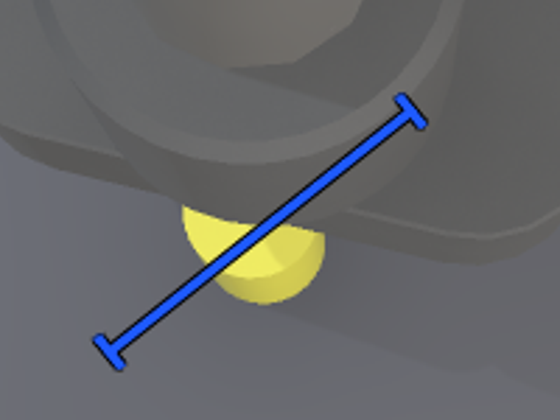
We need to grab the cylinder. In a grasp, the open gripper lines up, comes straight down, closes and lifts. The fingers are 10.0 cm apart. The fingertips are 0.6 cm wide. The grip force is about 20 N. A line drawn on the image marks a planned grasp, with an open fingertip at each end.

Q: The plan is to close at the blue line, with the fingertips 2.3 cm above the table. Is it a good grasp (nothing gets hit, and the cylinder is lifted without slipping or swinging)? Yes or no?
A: Yes
